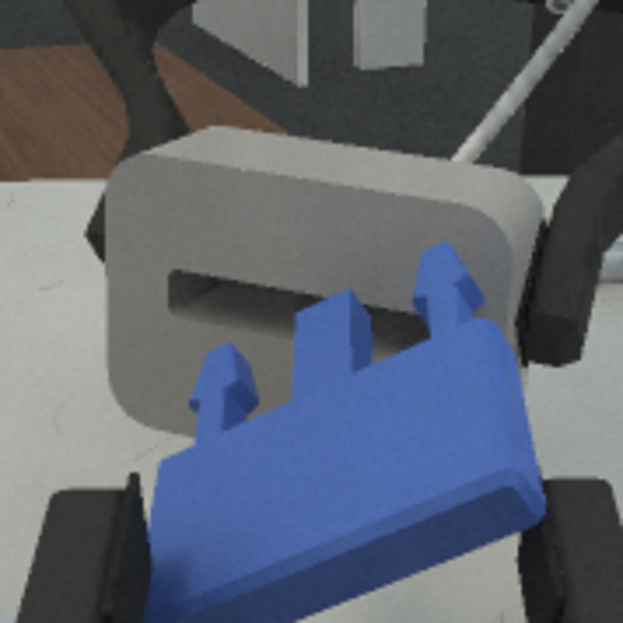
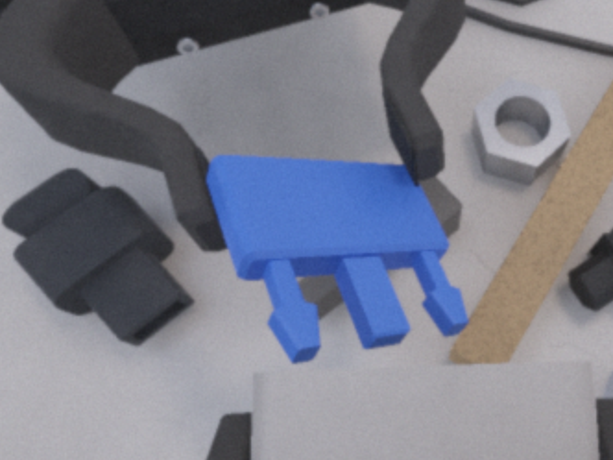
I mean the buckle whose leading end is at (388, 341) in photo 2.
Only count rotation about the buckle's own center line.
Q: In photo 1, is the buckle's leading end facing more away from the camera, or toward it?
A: away
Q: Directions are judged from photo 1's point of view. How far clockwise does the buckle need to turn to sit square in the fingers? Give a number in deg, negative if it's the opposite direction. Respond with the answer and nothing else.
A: 30
